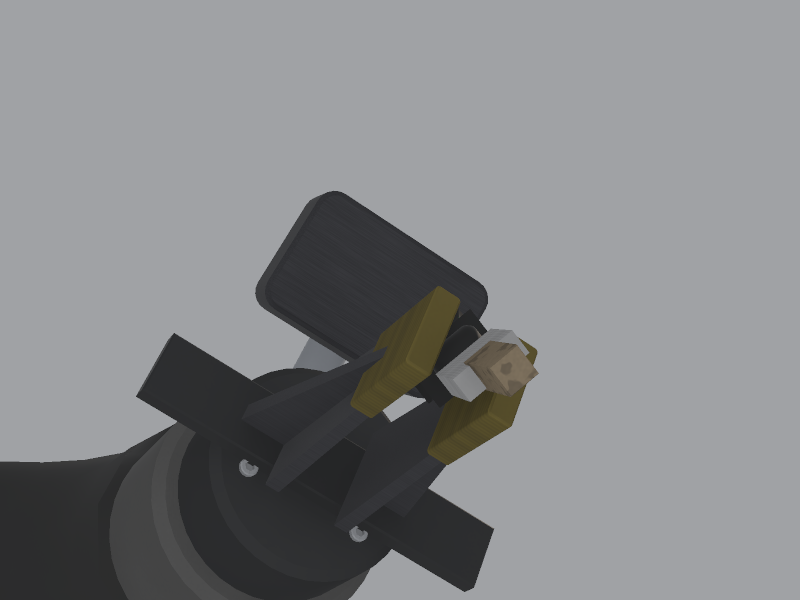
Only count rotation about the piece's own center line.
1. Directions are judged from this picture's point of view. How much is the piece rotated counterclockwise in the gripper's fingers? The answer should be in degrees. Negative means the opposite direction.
-20
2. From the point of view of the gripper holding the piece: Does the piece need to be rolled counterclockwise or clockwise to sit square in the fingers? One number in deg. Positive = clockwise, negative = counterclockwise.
20
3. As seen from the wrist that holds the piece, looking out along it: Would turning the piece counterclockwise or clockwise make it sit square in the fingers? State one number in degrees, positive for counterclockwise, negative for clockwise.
-20
